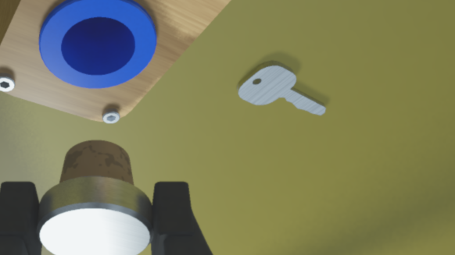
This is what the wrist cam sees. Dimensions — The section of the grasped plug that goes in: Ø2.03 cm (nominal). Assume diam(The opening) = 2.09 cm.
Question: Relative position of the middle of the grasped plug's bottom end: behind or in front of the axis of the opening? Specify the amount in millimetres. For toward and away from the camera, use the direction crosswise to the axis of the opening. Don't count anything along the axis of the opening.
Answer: behind, 13.4 mm

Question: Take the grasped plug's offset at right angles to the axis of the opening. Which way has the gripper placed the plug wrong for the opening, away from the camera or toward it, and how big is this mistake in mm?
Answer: Away from the camera, 13.4 mm.

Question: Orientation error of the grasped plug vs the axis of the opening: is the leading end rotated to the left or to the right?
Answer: right

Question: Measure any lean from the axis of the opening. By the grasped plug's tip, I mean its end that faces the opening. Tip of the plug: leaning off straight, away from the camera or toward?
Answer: Away

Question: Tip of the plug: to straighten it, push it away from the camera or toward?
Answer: Toward

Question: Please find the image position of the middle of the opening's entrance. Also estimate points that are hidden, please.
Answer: (98, 48)

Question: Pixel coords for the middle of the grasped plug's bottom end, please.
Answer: (97, 162)

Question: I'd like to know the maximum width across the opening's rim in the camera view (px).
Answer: 74 px

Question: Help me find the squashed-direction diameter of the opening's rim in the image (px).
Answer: 58 px

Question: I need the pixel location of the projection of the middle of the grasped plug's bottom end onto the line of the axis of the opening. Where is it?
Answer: (106, 131)

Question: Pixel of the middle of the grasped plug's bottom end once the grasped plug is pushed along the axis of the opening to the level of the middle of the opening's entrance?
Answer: (90, 83)
